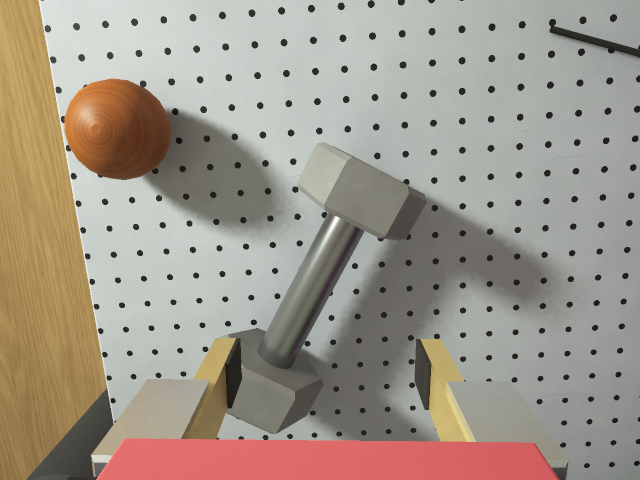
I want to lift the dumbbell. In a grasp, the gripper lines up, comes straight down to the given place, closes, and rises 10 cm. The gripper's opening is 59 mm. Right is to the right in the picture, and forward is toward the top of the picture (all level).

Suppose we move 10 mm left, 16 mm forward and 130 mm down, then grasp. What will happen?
A finger hits the dumbbell on the way in.
